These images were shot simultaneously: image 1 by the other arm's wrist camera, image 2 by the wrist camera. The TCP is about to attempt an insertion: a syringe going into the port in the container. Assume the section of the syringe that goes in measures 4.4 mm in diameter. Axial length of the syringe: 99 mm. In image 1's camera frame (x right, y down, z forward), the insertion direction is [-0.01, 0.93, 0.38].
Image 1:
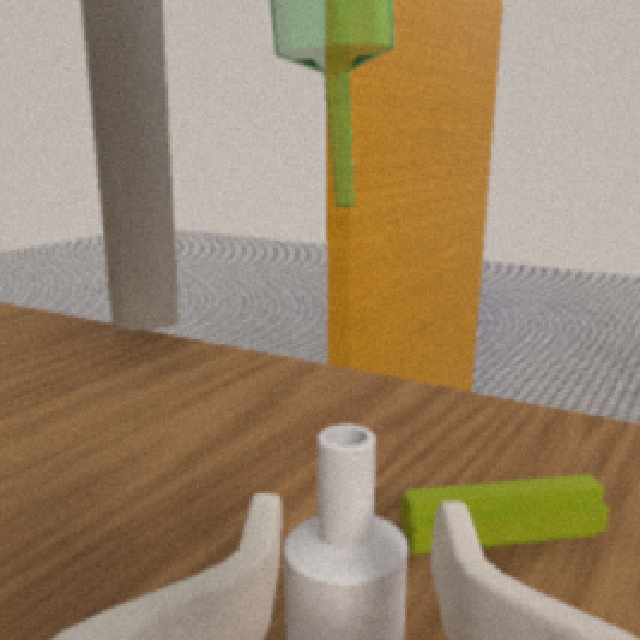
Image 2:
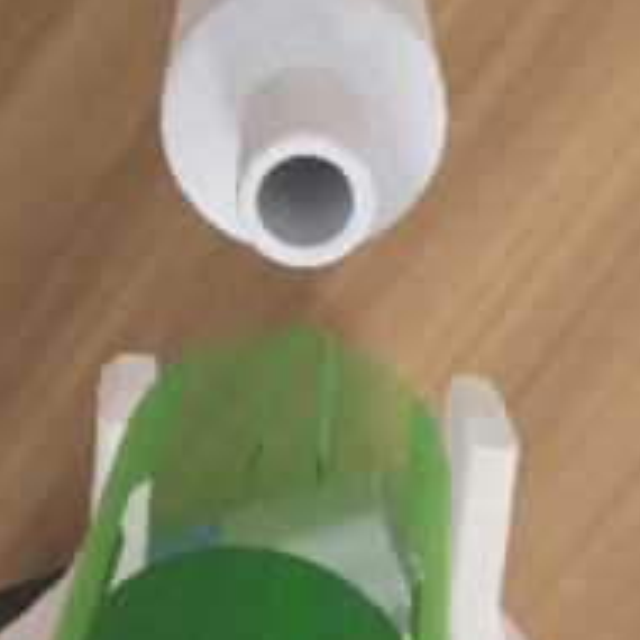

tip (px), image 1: [344, 205]
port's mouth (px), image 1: [346, 436]
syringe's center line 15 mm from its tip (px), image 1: [338, 113]
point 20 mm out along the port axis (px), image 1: [346, 337]
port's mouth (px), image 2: [305, 201]
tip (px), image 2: [308, 345]
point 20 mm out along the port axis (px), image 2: [307, 282]
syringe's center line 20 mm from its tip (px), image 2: [287, 461]
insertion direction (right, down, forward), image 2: [0.03, -0.34, 0.94]
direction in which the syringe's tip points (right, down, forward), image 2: [0.10, -0.33, 0.94]
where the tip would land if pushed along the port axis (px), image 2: [303, 159]
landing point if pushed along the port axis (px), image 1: [344, 428]
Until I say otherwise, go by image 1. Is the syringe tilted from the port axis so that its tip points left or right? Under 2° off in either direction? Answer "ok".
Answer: right
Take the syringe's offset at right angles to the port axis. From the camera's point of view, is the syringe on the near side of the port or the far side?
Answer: The far side.
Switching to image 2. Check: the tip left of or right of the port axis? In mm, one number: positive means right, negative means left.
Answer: 0.0
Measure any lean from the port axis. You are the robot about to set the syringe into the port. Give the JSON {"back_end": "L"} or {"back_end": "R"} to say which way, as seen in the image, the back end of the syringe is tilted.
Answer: {"back_end": "L"}
